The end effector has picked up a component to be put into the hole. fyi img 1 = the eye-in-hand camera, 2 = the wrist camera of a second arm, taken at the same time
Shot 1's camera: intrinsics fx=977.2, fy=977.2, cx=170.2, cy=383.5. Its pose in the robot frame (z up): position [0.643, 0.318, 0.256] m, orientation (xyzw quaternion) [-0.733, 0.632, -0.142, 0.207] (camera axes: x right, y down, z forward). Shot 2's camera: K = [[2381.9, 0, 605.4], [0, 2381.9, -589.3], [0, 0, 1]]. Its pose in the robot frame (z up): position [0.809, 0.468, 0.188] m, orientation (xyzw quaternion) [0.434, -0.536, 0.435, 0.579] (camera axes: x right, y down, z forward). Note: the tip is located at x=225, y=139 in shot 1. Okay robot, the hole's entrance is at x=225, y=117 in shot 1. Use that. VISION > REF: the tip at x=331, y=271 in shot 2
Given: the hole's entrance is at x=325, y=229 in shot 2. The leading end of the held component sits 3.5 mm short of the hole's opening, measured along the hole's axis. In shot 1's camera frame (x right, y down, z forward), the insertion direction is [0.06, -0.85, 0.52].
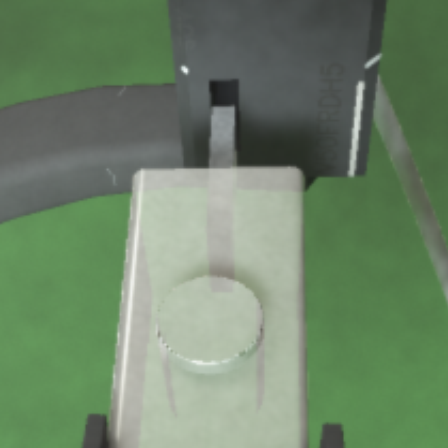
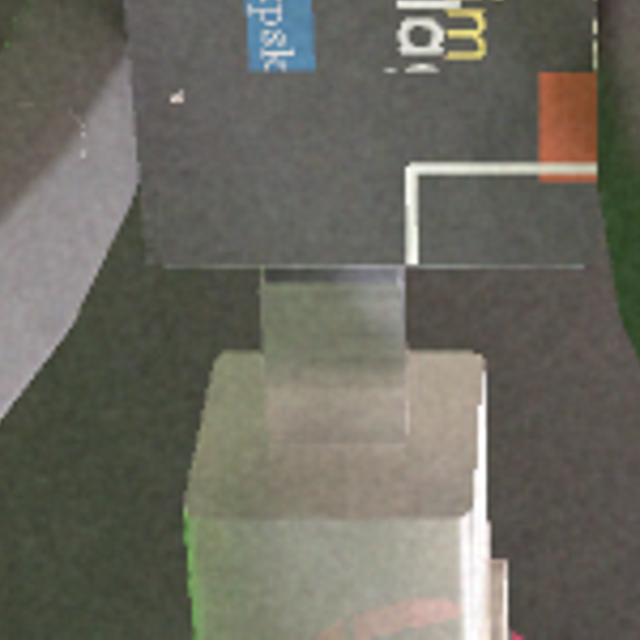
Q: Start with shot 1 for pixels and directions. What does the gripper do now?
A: It's lined up and straight, so guide it straight in.
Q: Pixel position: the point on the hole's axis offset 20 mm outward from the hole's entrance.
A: x=219, y=264
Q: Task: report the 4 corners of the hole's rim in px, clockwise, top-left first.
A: x=208, y=80, x=238, y=79, x=240, y=151, x=213, y=152
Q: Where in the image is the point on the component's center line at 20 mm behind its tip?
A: x=219, y=292
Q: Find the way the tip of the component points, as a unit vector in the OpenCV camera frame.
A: [0.06, -0.85, 0.52]
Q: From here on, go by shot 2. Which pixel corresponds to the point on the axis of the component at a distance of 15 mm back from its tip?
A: x=340, y=448
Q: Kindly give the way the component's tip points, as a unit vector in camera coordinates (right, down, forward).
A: [0.00, -0.94, -0.35]
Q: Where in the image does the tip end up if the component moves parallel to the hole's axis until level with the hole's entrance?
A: x=329, y=228
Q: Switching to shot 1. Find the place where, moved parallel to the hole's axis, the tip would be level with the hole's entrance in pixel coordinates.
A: x=226, y=115
